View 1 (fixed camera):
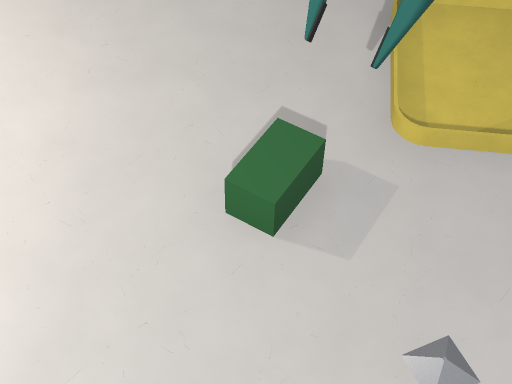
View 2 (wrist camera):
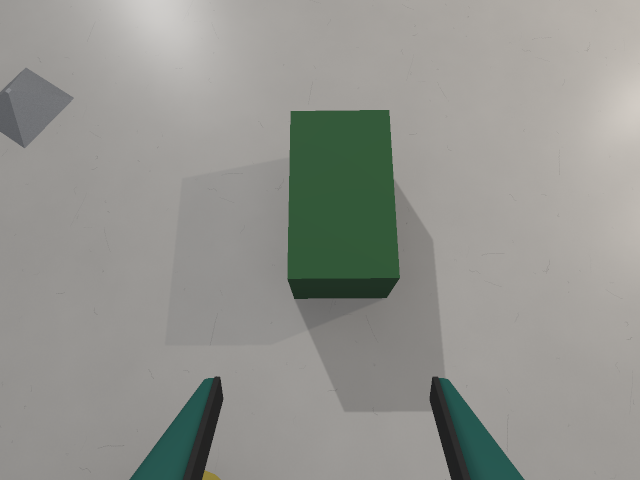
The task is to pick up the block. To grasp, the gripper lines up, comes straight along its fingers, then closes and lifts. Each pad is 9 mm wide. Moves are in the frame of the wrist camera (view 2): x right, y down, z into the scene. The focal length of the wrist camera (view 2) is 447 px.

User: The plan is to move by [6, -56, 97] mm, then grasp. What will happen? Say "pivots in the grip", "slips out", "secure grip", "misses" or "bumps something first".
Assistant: secure grip

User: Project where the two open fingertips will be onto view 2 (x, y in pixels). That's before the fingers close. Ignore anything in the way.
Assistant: [275, 217] and [396, 217]

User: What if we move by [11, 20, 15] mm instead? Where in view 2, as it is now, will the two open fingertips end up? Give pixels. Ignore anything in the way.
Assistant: [263, 431] and [451, 431]

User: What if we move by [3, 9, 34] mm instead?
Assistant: [248, 382] and [415, 382]
